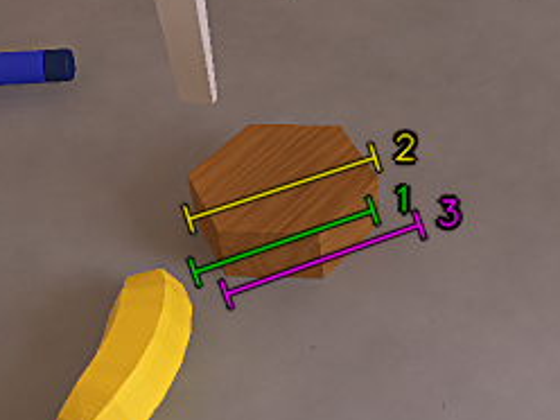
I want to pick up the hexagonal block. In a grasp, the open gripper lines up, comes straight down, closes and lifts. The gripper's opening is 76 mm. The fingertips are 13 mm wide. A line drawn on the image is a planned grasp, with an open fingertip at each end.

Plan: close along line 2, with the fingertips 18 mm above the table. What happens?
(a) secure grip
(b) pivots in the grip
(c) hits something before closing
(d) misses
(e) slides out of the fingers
a
